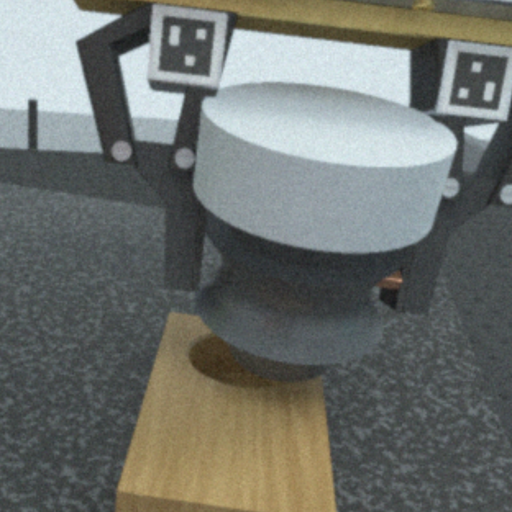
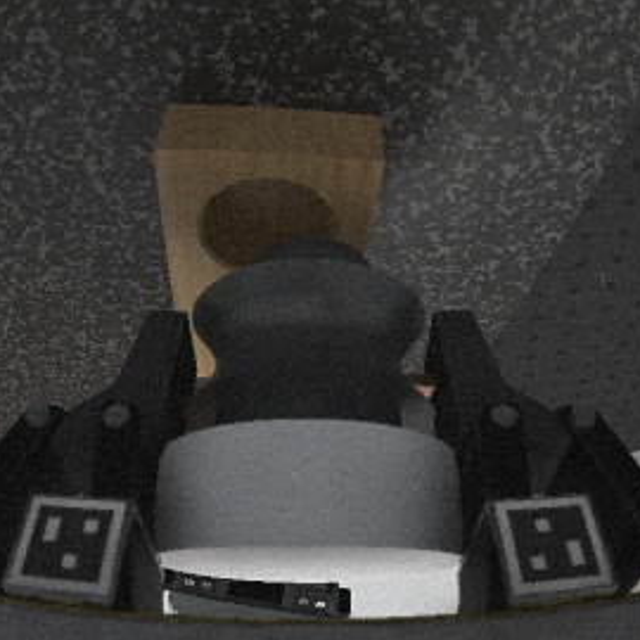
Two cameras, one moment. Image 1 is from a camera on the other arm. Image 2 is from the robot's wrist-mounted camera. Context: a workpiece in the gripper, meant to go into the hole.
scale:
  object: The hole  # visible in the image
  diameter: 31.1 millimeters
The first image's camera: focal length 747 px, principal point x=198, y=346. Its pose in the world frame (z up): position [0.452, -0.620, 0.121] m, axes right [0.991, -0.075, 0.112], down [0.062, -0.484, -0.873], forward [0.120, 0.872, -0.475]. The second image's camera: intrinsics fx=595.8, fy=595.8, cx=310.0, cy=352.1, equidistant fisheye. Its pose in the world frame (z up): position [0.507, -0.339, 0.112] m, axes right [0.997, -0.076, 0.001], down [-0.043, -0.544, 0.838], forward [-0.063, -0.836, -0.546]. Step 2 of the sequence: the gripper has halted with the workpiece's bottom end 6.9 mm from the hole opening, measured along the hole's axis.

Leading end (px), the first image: x=280, y=351
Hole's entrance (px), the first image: x=242, y=357
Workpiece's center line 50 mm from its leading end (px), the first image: x=315, y=181
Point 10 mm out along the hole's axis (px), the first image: x=247, y=327
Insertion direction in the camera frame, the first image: [-0.11, 0.87, 0.47]
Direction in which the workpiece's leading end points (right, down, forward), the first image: [-0.11, 0.82, 0.56]
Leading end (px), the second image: x=308, y=274
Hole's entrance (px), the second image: x=268, y=232
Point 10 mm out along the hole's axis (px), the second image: x=266, y=265
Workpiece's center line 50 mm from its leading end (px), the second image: x=307, y=491
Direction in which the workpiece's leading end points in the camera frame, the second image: [0.00, -0.89, 0.46]
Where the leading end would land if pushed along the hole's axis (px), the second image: x=308, y=252
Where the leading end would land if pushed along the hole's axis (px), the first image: x=276, y=372
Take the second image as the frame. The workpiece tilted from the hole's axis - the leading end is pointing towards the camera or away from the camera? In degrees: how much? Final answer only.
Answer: Towards, 6°
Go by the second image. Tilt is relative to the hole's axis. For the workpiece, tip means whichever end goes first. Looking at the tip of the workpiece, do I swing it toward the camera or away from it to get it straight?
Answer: Away
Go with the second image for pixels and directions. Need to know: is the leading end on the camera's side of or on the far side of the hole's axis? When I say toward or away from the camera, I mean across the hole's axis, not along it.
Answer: Far side
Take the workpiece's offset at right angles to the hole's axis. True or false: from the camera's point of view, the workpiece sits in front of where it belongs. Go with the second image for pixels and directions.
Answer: False
